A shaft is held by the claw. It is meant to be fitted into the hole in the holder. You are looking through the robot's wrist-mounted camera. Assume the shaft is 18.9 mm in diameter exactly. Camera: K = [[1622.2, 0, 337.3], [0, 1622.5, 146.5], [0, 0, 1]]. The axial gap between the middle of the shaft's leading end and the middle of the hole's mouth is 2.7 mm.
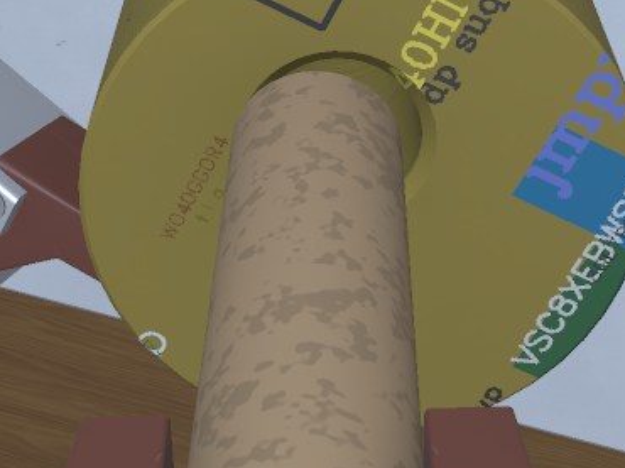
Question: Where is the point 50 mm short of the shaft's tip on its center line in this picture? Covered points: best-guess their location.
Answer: (308, 406)

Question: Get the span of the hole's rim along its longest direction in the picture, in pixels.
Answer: 170 px

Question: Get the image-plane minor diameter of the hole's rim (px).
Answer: 151 px

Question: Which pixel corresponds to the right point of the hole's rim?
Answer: (422, 141)

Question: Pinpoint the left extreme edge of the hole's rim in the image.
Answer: (252, 142)

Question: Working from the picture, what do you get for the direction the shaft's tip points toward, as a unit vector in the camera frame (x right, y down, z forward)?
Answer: [0.00, -0.46, 0.89]

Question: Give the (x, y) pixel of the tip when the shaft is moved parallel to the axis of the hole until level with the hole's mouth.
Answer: (316, 129)

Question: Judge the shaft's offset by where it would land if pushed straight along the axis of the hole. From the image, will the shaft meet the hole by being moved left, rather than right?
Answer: No

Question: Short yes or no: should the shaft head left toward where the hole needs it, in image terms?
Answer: No

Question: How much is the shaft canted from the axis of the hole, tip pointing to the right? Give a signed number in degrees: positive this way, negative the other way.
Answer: +0.7

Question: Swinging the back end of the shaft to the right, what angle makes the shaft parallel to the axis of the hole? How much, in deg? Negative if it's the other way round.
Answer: +0.7

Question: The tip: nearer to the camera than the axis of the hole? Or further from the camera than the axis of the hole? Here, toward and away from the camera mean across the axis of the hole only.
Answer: Nearer

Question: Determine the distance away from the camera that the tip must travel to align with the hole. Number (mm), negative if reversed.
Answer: +1.6
